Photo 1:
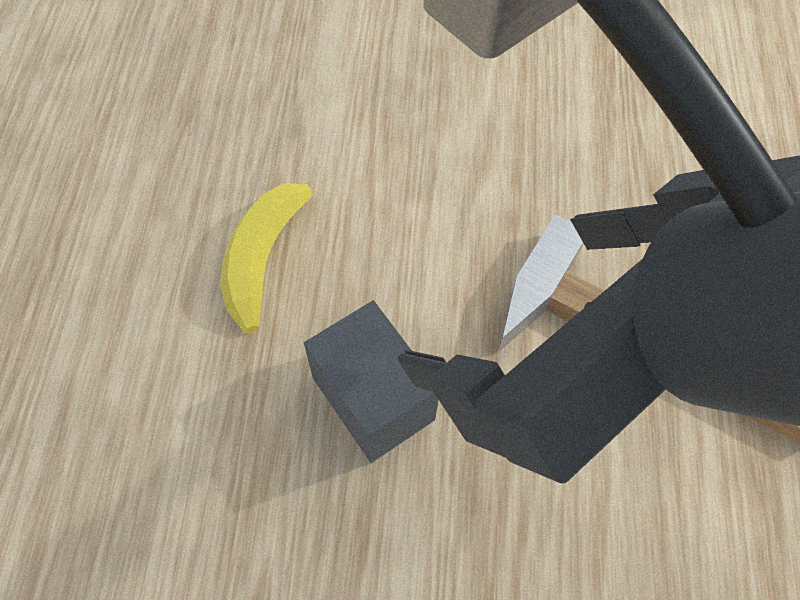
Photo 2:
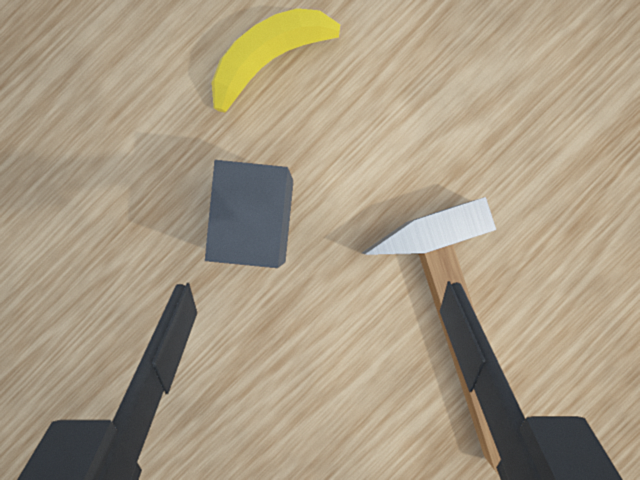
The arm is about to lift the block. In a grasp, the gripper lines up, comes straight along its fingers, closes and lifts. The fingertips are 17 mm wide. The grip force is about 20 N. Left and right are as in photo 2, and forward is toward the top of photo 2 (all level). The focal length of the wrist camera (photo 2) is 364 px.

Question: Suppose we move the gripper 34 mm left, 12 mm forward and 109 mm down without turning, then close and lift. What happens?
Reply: It's held firmly, and lifts cleanly.

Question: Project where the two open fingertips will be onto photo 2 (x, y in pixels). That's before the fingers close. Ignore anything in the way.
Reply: [198, 254] and [340, 253]

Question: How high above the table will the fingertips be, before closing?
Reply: 27 mm

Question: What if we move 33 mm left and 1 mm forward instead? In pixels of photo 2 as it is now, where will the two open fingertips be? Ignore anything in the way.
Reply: [111, 295] and [361, 294]

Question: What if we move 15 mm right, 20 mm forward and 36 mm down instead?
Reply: [249, 246] and [449, 245]

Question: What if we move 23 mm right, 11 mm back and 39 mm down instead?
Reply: [266, 306] and [462, 305]

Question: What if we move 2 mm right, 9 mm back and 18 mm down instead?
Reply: [212, 311] and [434, 310]

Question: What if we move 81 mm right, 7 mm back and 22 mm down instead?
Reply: [386, 304] and [601, 302]

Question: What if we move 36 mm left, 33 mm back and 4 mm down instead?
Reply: [110, 375] and [353, 374]

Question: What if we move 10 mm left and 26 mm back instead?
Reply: [169, 363] and [418, 361]

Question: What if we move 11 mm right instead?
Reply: [222, 297] and [471, 296]
